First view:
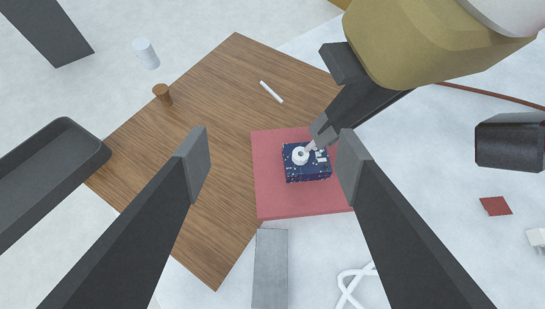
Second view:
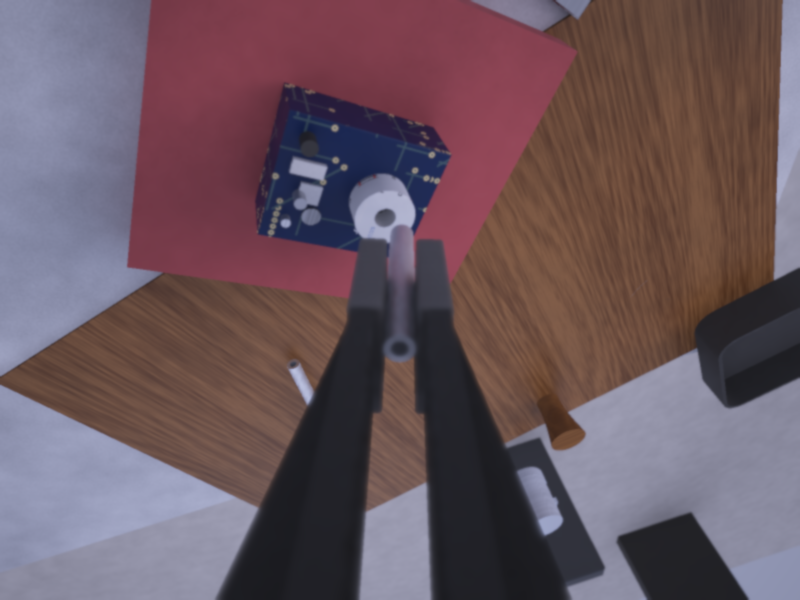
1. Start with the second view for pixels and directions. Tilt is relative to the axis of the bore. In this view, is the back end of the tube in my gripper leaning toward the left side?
Yes
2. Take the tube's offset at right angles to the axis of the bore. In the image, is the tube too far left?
No
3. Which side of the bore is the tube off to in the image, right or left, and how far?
Right, 3 mm
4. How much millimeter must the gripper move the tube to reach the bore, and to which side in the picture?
3 mm to the left
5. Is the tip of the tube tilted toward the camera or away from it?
away
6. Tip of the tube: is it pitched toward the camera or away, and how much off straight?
Away, 16.9°
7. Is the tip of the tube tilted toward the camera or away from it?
away
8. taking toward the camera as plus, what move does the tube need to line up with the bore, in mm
-8 mm
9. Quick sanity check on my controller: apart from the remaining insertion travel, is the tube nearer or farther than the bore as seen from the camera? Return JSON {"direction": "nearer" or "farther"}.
{"direction": "nearer"}
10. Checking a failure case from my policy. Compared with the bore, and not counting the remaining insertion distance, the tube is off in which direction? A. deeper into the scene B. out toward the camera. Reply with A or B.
B
